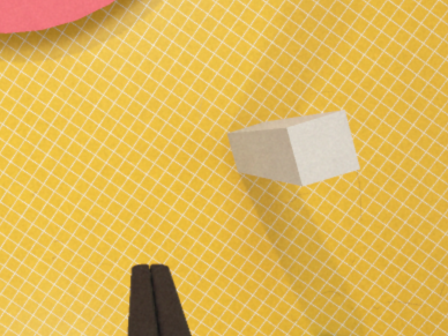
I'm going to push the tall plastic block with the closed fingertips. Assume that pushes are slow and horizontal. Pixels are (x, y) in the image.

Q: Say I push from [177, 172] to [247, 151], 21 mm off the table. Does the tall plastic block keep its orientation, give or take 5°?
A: Yes
